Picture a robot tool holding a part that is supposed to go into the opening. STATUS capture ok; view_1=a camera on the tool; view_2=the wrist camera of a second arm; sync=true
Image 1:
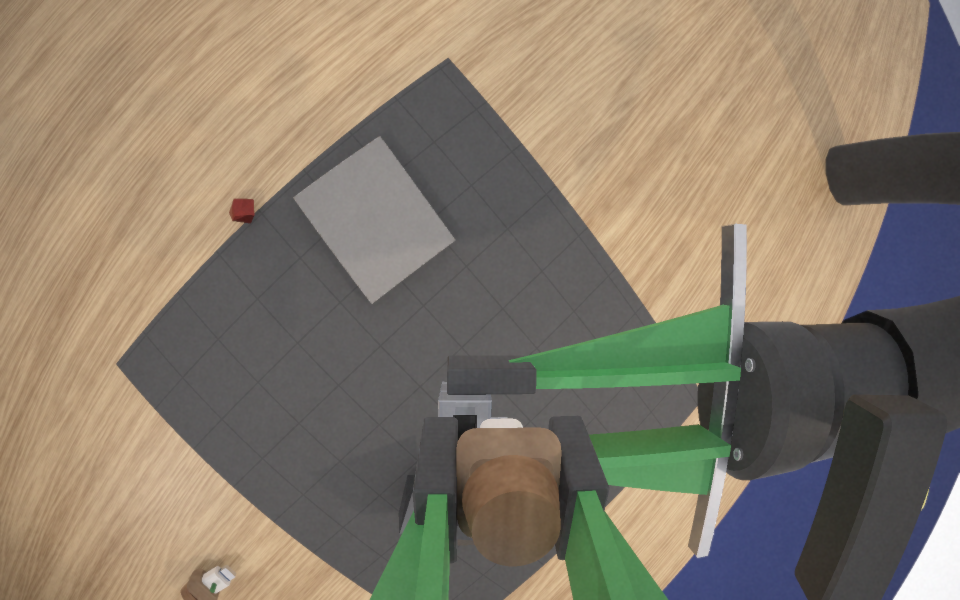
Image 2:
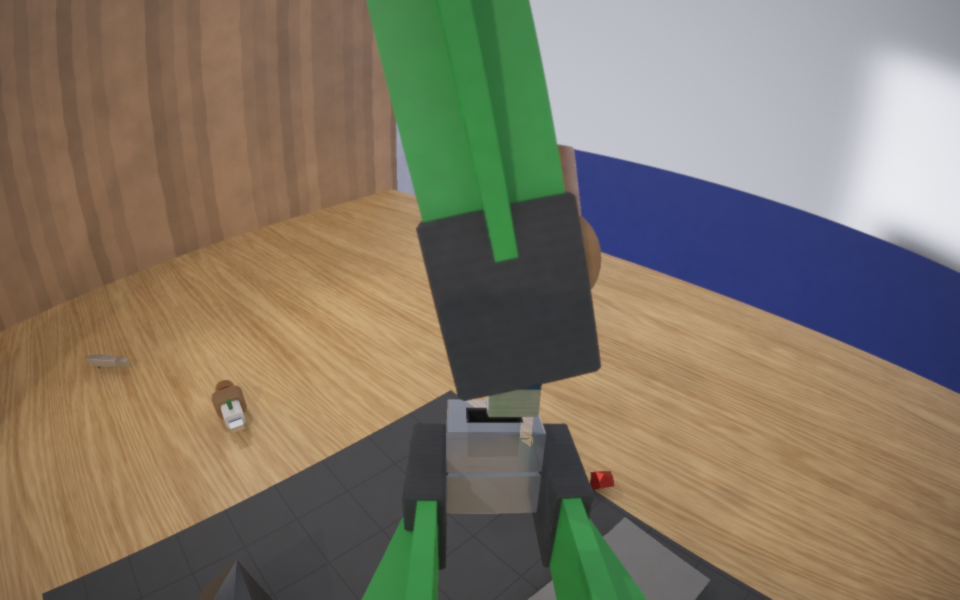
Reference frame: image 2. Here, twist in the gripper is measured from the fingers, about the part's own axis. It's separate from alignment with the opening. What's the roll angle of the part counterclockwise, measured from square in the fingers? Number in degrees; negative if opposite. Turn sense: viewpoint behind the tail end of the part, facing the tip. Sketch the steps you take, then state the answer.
Across its tip, its midline runs from (488, 411) to (535, 411)
Square in the fingers, that would run from (488, 411) to (535, 411)
So it's rolled about 0°
So: 0
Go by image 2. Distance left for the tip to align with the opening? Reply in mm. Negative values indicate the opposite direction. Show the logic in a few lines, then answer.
Tip at (512, 411), opening at (493, 414)
Gap along the axis ≈ 6.1 mm
Pushed straight in, it lands at (510, 437)
Its miss has a component of 17.7 px right
Scale that way ≈ 4.62 px/mm
Offset = 17.7 / 4.62 = 3.8 mm
So: +3.8
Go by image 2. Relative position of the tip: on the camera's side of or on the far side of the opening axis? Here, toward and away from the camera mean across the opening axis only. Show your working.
Image 2: tip at (512, 411), opening at (493, 414)
Image 1: tip at (498, 433), opening at (464, 434)
Let g be the gap along the axis, d the offset away from image 2's camera, and s the offset to the right in image 2
s ≈ 3.8 mm
In image 2 it looks 0.8 mm out along the axis: 0.87 g + 0.49 d - 0.01 s = 0.8
In image 1 it looks 9.5 mm across the axis (right is positive): -0.99 d + 0.1 s = 9.5
Solving: g = 6.2 mm, d = -9.2 mm
So: camera's side
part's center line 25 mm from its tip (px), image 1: (505, 470)
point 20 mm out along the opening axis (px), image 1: (464, 461)
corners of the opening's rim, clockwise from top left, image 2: (468, 408), (517, 408), (520, 421), (468, 421)
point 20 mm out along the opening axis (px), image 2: (498, 331)
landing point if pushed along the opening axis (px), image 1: (497, 426)
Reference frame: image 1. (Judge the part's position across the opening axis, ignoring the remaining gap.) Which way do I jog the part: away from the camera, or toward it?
away
